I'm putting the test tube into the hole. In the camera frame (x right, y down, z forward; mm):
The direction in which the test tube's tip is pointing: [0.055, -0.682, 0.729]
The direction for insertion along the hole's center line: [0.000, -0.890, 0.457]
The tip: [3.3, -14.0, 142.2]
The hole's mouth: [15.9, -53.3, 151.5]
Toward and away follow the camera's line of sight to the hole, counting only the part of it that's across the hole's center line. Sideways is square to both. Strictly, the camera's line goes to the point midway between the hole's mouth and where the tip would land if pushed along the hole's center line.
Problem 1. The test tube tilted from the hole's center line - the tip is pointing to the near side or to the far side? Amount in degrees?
far side, 20°
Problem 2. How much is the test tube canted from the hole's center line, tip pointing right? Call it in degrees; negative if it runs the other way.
+2
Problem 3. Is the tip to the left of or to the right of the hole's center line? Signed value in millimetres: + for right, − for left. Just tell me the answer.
-13.4
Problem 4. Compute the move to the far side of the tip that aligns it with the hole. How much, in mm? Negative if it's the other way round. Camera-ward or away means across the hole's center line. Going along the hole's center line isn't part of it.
-8.6
